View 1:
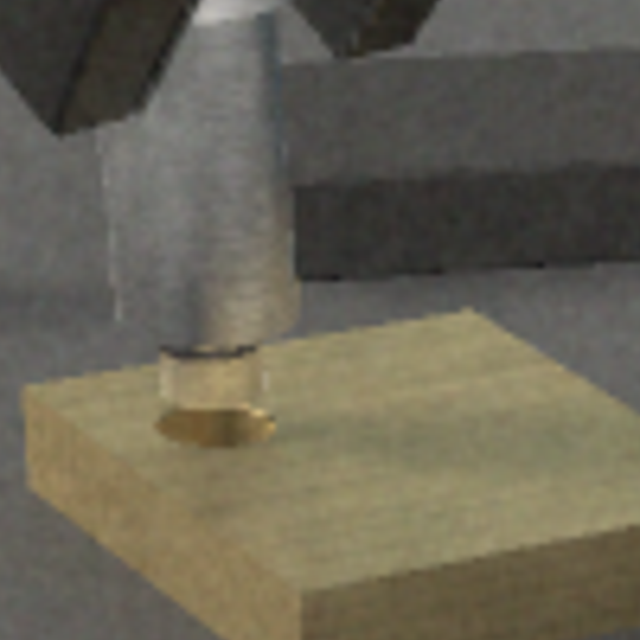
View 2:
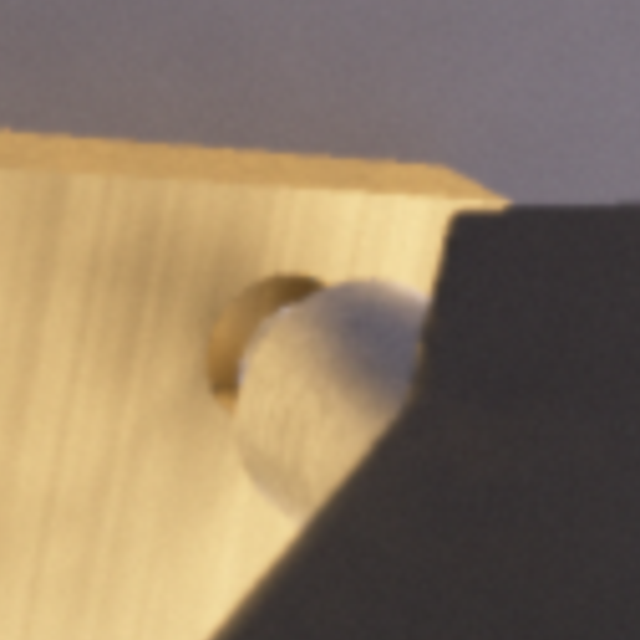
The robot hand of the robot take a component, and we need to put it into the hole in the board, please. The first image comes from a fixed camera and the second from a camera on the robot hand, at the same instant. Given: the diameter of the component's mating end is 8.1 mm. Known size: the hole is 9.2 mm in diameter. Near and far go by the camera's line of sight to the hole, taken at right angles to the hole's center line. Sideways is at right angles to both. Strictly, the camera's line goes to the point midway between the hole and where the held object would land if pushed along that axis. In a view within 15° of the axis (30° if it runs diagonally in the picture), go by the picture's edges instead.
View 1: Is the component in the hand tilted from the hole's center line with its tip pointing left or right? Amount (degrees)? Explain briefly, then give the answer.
Tip at (214, 393)
20 mm back along its center line: (193, 143)
If it were straight, that would be at (205, 143)
The difference has a component of 12.1 px left
At about 13.28 px/mm, that's 12.1 / 13.28 = 0.9 mm
Its rear end leans asin(0.9 / 20) = 3° that way, so its tip points right
Final answer: right, 3°

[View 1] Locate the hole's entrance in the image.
(215, 425)

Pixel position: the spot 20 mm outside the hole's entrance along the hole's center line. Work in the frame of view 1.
(206, 177)

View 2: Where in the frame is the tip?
(299, 365)

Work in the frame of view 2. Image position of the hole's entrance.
(280, 349)

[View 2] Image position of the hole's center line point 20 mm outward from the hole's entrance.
(448, 485)

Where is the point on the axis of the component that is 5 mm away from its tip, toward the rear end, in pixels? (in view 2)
(340, 392)

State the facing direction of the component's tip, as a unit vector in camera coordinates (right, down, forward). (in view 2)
[-0.59, -0.19, 0.78]

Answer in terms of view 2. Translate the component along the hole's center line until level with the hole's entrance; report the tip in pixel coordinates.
(279, 349)

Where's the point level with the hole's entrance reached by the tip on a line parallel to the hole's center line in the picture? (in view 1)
(215, 425)
